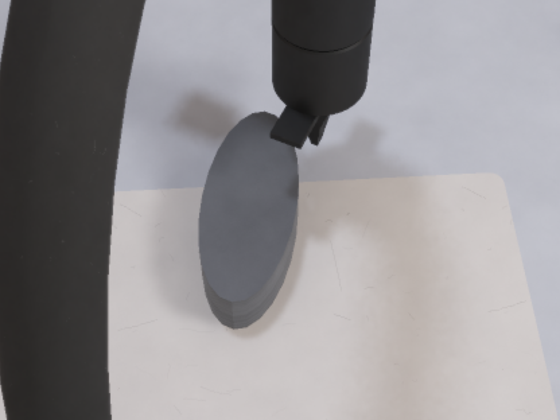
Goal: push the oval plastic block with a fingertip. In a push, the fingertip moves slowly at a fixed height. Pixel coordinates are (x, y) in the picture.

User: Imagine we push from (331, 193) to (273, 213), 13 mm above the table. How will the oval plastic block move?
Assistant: It slides along with almost no turn.

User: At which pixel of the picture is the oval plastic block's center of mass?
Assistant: (249, 216)

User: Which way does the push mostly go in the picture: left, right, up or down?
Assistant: left
